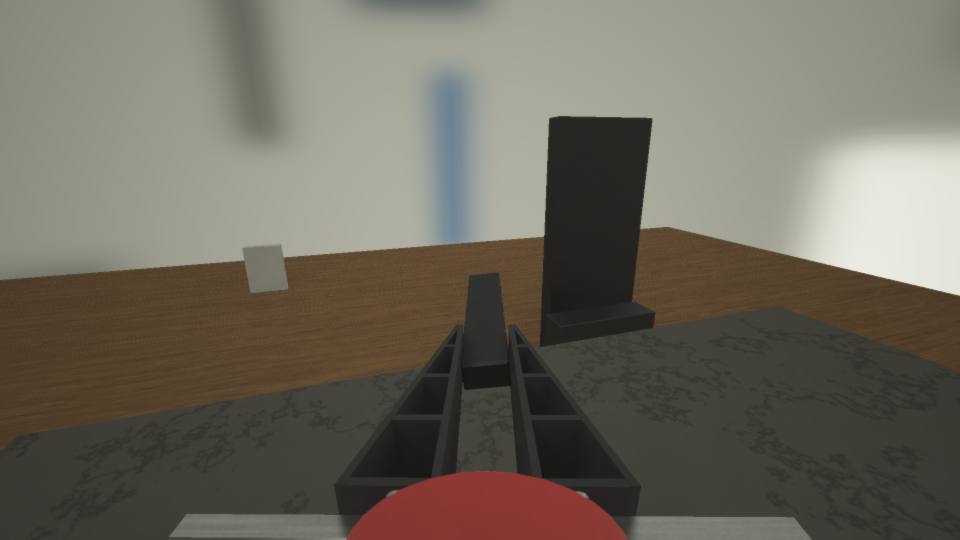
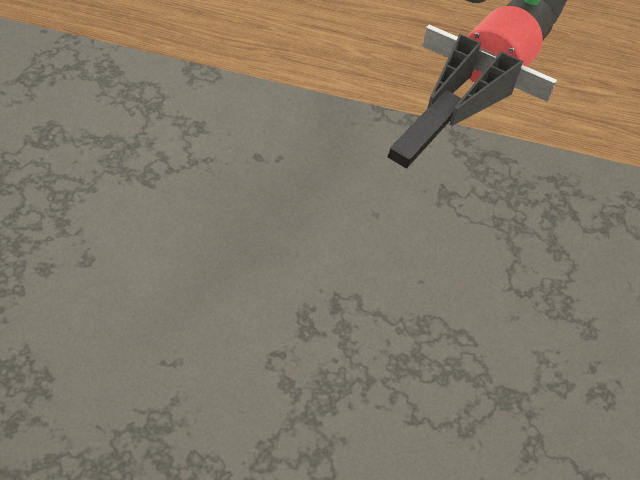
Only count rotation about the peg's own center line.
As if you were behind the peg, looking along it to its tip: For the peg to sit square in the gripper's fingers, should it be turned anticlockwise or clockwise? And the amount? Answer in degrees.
6.0° clockwise
